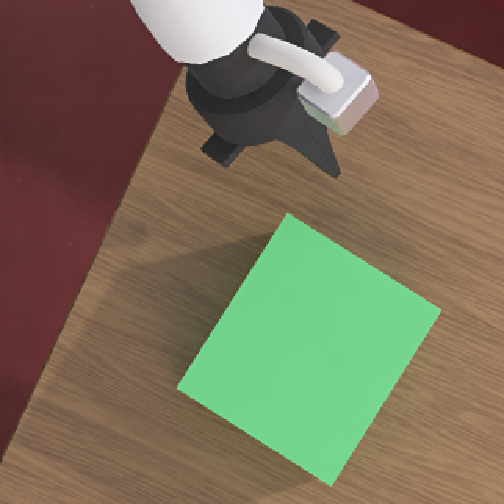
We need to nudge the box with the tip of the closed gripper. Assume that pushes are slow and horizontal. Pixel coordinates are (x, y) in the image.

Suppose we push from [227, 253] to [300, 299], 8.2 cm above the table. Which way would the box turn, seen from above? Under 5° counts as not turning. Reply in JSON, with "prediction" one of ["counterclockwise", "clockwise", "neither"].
{"prediction": "clockwise"}
